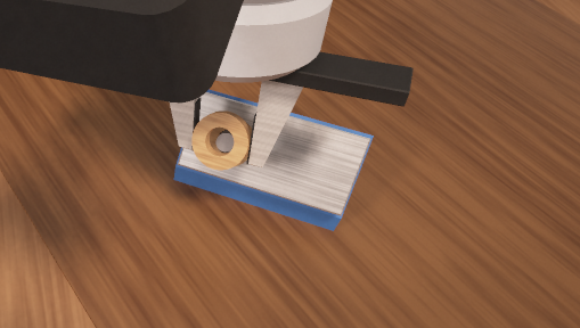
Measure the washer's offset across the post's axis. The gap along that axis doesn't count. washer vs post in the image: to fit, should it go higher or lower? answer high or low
low

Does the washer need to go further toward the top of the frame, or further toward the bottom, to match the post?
Further toward the bottom

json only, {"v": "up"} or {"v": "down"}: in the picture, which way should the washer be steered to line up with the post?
{"v": "down"}

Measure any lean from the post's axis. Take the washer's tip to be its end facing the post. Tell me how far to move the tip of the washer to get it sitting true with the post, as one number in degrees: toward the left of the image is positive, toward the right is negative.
9°

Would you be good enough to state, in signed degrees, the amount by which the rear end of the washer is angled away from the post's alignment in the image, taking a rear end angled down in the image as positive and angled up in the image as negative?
+10°

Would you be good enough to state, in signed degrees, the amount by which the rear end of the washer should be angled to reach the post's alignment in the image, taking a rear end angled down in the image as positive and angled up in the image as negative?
-10°
